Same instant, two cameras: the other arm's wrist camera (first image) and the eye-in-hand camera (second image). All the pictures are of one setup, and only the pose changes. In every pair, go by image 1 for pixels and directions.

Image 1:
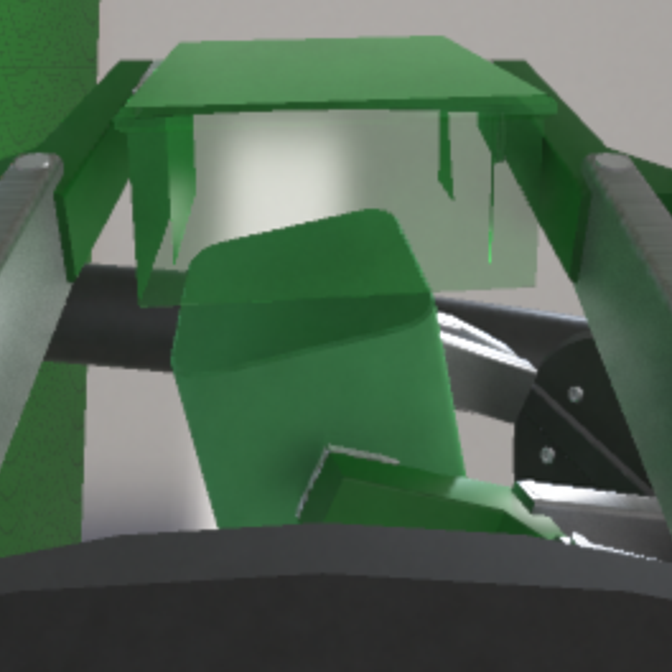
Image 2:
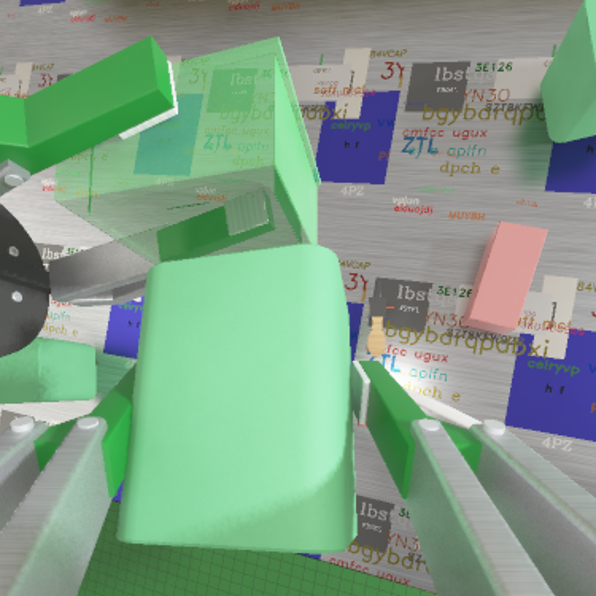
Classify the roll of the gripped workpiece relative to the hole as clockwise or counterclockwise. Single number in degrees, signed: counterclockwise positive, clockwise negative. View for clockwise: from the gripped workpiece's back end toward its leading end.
-1
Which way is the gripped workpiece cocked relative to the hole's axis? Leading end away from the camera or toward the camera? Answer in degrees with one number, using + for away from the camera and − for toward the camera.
-2
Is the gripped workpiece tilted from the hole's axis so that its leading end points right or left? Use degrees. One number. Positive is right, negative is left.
-10
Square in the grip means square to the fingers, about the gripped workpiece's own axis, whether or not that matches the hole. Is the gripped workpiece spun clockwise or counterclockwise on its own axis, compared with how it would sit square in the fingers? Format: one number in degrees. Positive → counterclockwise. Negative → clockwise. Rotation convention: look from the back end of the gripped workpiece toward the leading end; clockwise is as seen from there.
16
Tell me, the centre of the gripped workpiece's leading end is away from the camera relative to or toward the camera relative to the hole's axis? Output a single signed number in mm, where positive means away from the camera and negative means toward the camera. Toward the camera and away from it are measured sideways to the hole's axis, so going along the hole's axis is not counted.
16.3
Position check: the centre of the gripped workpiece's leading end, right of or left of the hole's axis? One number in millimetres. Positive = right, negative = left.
-6.6

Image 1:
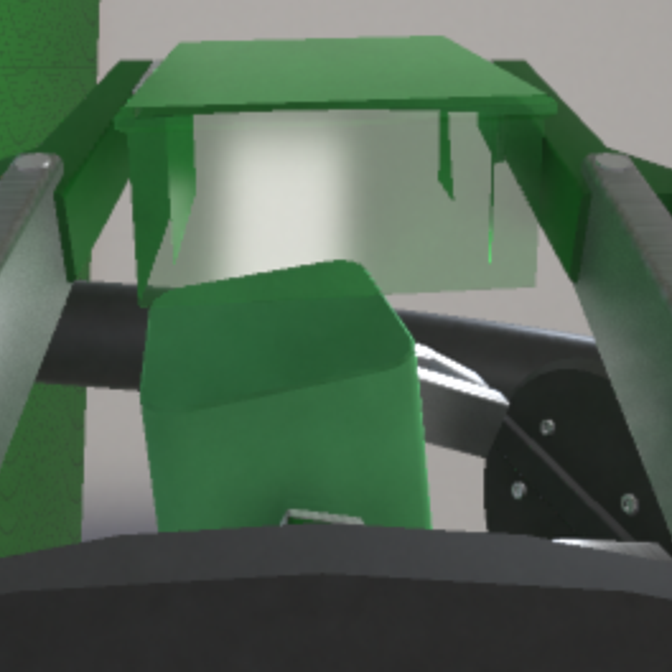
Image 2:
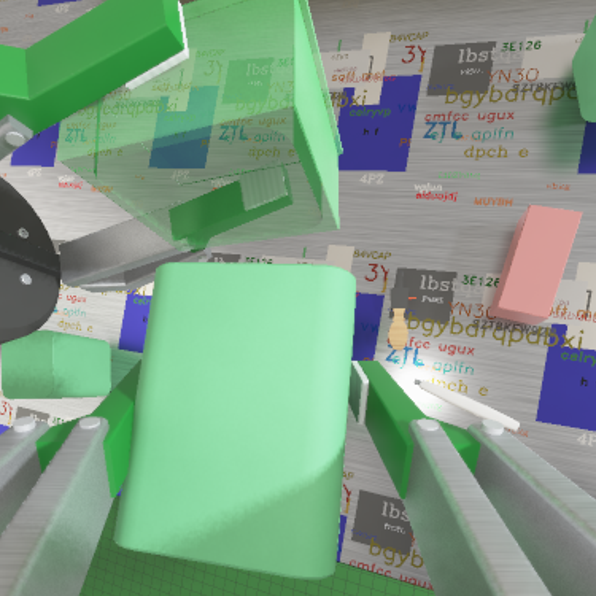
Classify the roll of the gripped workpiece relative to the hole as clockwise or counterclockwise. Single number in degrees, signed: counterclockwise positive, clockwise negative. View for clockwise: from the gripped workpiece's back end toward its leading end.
-7
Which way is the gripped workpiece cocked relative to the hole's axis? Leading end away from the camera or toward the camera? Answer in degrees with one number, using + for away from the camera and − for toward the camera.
4
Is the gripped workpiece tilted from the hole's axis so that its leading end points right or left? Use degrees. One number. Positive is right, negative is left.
-5
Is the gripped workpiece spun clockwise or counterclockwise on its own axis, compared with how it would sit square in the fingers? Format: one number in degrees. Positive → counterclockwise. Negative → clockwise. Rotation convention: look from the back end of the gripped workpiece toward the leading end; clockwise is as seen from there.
12
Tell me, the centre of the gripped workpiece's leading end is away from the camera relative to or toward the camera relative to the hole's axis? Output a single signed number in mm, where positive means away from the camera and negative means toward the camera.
11.0
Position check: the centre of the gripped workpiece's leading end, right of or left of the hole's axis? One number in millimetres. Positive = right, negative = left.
-12.9
